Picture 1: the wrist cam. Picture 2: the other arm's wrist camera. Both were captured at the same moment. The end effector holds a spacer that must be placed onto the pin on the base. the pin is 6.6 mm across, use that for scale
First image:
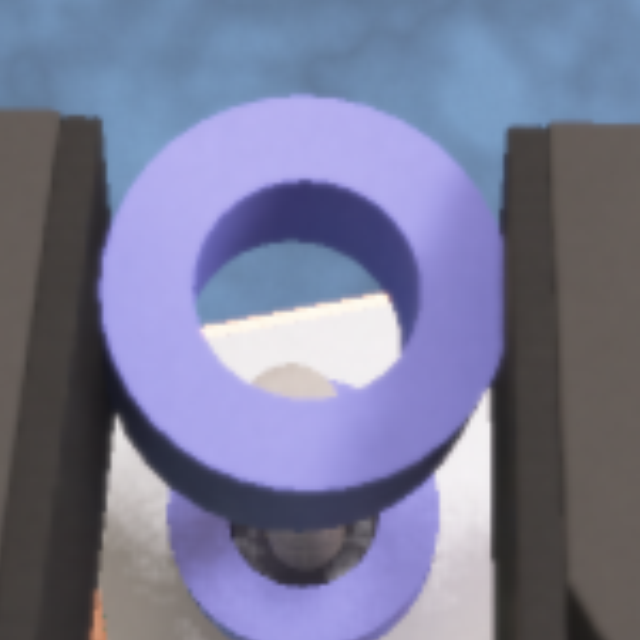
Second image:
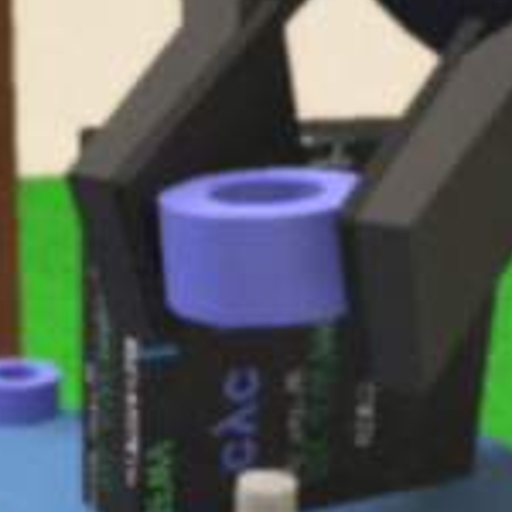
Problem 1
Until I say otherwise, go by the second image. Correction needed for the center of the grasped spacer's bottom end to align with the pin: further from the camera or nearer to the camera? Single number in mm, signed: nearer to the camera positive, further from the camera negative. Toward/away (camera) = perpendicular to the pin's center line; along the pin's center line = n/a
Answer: 0.3

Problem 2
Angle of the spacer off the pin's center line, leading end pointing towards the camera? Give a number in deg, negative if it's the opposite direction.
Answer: -1

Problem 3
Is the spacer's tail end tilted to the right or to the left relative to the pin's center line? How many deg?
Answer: 6° left

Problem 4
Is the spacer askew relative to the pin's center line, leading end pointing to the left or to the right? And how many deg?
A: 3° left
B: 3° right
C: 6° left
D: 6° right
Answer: D
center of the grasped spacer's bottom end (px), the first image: (293, 343)
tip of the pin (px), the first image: (290, 412)
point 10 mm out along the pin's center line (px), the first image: (286, 381)
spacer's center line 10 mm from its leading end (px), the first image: (306, 292)
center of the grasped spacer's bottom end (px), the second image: (272, 295)
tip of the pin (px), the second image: (267, 481)
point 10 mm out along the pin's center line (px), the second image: (272, 397)
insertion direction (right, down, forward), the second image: [-0.06, 0.90, 0.44]
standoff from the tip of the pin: 21.3 mm
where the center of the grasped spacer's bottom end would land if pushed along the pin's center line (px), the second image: (261, 480)
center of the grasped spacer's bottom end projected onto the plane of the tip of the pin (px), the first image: (301, 412)
